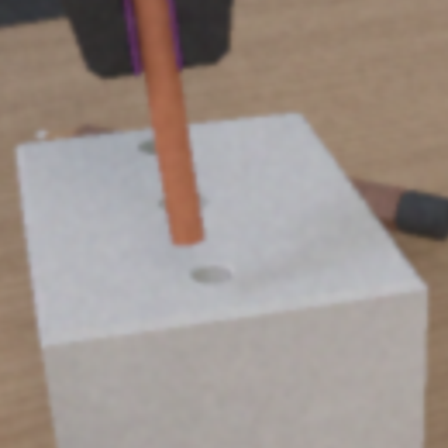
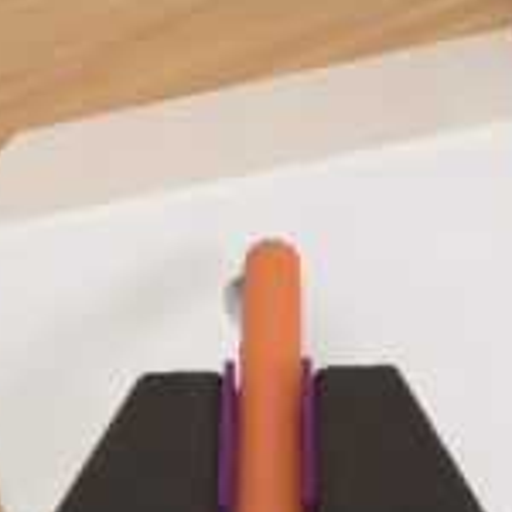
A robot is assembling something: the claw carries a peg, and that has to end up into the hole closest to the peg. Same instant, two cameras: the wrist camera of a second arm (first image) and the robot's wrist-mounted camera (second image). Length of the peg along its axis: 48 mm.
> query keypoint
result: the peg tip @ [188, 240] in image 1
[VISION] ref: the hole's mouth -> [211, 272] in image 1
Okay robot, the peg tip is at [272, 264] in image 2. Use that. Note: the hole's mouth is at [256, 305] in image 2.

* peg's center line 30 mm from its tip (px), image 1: [155, 25]
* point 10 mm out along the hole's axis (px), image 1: [208, 210]
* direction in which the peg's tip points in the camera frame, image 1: [0.08, 0.93, 0.35]
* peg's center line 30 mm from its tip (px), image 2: [270, 446]
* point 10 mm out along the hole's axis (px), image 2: [241, 345]
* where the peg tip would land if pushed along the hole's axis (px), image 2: [283, 231]
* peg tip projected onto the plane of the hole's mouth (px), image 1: [192, 297]
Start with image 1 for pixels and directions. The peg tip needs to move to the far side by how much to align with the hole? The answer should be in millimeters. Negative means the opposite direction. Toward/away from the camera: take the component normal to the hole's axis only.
6.8
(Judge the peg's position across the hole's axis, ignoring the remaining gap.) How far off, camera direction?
6.8 mm too close to the camera.
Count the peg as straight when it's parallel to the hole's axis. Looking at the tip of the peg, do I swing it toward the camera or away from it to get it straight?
Away
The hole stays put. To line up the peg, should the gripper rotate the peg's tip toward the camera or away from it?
Rotate the tip 6° away from the camera.
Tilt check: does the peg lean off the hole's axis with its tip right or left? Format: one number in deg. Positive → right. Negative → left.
6
